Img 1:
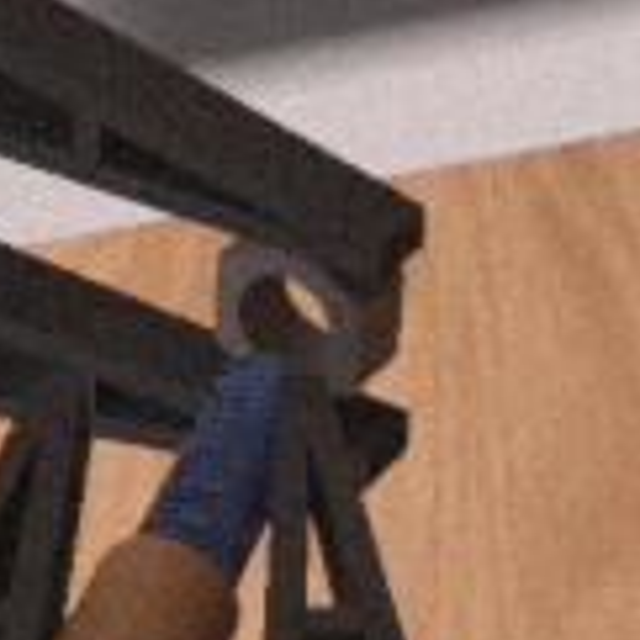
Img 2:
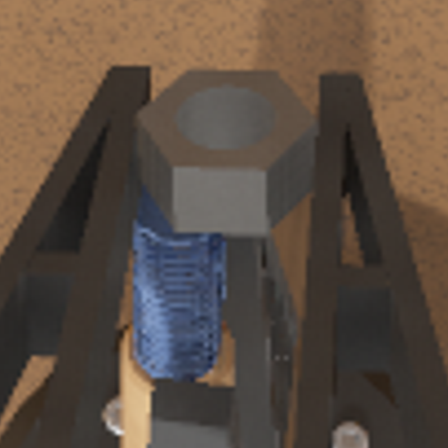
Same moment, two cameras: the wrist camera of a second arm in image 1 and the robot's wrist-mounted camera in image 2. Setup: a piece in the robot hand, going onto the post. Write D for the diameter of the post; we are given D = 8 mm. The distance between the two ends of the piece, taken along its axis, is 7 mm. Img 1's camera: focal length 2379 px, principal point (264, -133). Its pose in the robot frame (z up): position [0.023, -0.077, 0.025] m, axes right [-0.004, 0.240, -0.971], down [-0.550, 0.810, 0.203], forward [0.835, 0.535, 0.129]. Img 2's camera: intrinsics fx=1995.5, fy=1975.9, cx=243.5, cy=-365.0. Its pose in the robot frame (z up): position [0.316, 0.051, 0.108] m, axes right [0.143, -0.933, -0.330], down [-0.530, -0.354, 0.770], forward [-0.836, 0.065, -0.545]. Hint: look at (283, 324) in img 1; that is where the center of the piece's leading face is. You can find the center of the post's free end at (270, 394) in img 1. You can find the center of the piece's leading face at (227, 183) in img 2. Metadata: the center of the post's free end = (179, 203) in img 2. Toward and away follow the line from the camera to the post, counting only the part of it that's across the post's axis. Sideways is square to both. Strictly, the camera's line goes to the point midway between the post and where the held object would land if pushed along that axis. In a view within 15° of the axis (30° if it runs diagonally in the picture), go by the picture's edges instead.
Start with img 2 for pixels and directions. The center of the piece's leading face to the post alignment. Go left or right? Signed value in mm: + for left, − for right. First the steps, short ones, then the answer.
Leading end at (227, 183), post at (179, 203)
Gap along the axis ≈ 3.4 mm
Pushed straight on, it lands at (227, 207)
Its miss has a component of 47.4 px right
Scale that way ≈ 11.95 px/mm
Offset = 47.4 / 11.95 = 4.0 mm
=> 4.0
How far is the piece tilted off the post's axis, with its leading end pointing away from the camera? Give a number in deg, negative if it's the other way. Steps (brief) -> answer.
Leading end at (227, 183)
10 mm back along its center line: (225, 85)
If it were straight, that would be at (230, 108)
The difference has a component of 25.5 px away from the camera
At about 10.05 px/mm, that's 25.5 / 10.05 = 2.5 mm
Its rear end leans asin(2.5 / 10) = 14° that way, so its leading end points toward the camera
=> -14
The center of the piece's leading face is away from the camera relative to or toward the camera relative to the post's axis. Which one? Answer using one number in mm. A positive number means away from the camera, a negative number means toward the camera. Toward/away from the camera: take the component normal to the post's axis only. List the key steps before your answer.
Img 2: leading end at (227, 183), post at (179, 203)
Img 1: leading end at (283, 324), post at (270, 394)
Let g be the gap along the axis, d the offset away from img 2's camera, and s the offset to the right in img 2
s ≈ 4.0 mm
In img 2 it looks 1.6 mm out along the axis: 0.57 g + 0.82 d - 0.02 s = 1.6
In img 1 it looks -1.4 mm across the axis (right is positive): 0.96 d - 0.28 s = -1.4
Solving: g = 3.4 mm, d = -0.3 mm
=> -0.3
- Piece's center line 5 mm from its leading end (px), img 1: (317, 295)
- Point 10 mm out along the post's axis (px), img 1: (308, 318)
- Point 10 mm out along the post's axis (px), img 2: (180, 130)
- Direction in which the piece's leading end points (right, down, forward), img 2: [0.02, 0.91, 0.41]
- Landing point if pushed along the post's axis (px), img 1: (270, 350)
